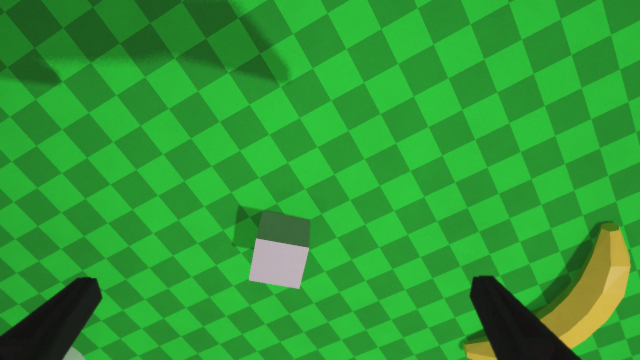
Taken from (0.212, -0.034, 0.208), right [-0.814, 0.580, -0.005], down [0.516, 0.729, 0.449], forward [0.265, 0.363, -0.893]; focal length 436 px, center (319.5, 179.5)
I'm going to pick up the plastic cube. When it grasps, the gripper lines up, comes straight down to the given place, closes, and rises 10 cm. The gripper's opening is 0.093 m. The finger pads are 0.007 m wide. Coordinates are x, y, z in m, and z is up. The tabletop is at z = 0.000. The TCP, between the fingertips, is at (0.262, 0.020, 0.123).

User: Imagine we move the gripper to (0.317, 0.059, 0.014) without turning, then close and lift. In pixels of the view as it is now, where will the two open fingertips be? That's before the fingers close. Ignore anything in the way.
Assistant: (177, 244) and (350, 243)

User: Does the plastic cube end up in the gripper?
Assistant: Yes

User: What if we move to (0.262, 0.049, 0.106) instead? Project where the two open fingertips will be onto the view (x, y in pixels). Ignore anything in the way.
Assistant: (196, 310) and (496, 309)

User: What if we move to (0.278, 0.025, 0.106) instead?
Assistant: (104, 285) and (416, 284)

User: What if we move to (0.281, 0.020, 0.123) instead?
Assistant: (53, 318) and (407, 317)

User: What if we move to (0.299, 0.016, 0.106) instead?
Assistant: (34, 298) and (338, 297)
